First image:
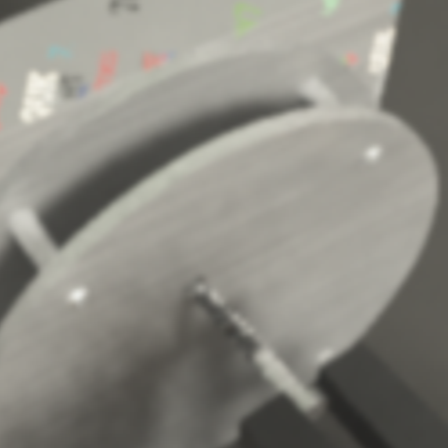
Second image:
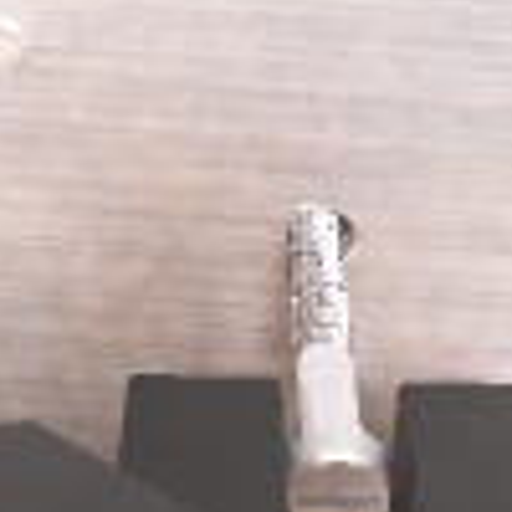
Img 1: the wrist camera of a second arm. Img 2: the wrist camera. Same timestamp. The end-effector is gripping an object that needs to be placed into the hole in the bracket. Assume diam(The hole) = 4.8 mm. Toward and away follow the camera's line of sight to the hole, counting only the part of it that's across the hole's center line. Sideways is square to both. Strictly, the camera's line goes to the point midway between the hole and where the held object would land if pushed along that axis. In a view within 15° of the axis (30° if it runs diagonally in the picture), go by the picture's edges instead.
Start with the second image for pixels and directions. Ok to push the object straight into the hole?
No. Swing the object's rear end 5° to the left, pivoting on its tip. Shift the object 0.9 mm to the right and 3.7 mm away from the viewer. Then push it straight in.
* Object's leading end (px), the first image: (201, 292)
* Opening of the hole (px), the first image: (194, 286)
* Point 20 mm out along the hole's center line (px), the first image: (253, 364)
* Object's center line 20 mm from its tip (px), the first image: (270, 367)
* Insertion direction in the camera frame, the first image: [-0.50, -0.77, 0.38]
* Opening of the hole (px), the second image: (324, 239)
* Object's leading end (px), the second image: (312, 226)
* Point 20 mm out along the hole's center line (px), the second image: (315, 397)
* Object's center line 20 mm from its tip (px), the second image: (327, 390)
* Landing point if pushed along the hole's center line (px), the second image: (314, 198)
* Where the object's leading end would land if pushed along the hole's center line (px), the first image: (190, 277)
